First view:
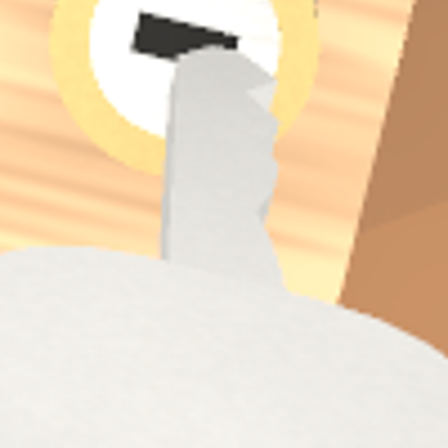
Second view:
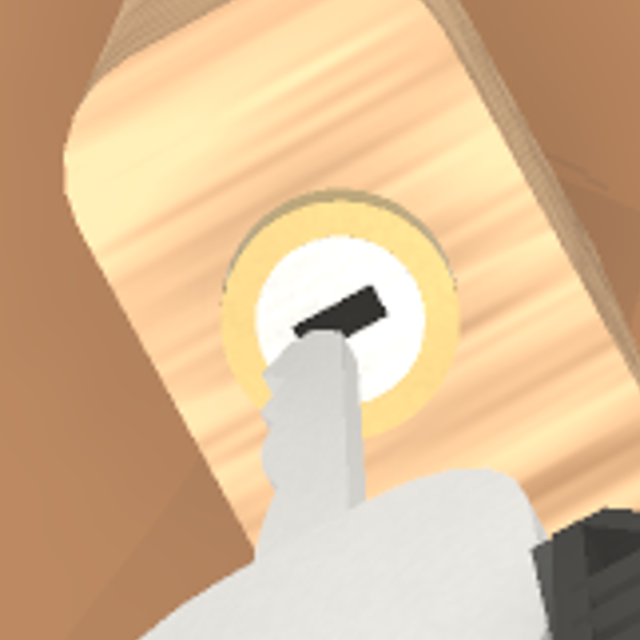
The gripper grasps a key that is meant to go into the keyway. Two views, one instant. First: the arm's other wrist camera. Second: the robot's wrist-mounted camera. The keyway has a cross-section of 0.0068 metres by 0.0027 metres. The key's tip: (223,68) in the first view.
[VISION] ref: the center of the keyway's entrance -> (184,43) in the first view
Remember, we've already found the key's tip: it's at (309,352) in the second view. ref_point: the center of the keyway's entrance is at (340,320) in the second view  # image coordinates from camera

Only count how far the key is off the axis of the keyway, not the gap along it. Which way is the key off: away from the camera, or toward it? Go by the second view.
away
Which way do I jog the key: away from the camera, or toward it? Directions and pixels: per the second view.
toward
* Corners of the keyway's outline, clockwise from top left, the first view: (139,10), (239,35), (229,75), (129,50)
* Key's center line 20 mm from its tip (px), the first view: (223,208)
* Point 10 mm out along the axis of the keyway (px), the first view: (181,105)
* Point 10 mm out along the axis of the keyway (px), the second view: (342,374)
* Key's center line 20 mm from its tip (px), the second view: (309,475)
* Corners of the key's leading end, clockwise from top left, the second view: (289,343), (313,330), (329,360), (305,373)
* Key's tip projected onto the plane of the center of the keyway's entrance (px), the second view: (309,338)
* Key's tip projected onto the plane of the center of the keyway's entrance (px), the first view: (223,52)
